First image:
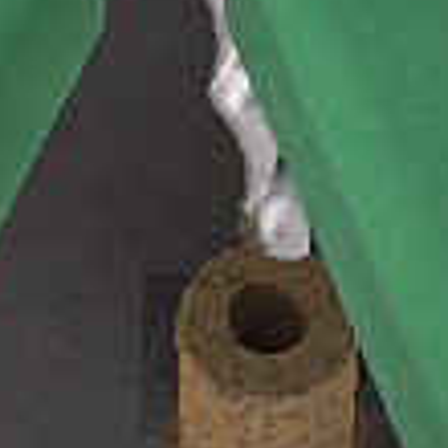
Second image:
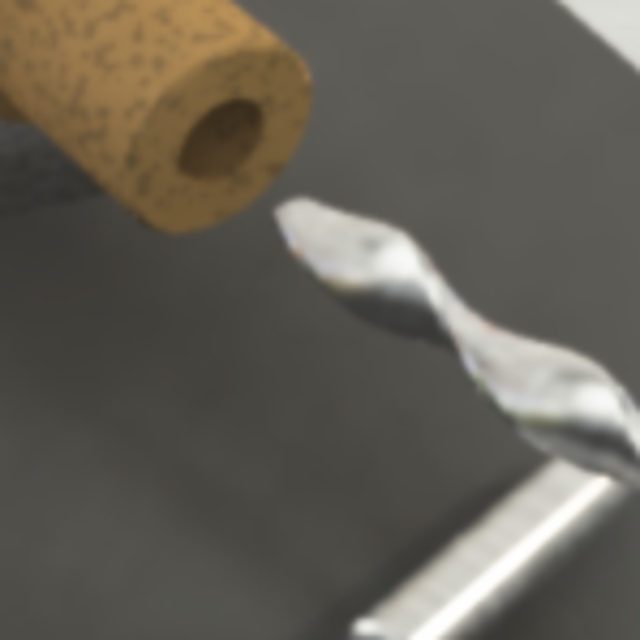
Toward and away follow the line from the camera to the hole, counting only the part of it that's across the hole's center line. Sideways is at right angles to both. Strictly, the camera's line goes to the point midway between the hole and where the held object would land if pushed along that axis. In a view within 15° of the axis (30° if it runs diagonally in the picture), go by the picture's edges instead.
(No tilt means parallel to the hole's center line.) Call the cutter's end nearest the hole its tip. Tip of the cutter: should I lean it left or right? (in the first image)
Left.
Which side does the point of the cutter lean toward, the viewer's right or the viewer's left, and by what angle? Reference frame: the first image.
The viewer's right, 8.4°
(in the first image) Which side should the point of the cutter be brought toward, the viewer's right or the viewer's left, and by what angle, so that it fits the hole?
The viewer's left, 8.4°
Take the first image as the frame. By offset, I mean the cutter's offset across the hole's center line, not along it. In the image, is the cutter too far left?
No
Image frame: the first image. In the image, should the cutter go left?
Yes
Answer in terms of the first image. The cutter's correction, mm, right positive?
-0.7 mm
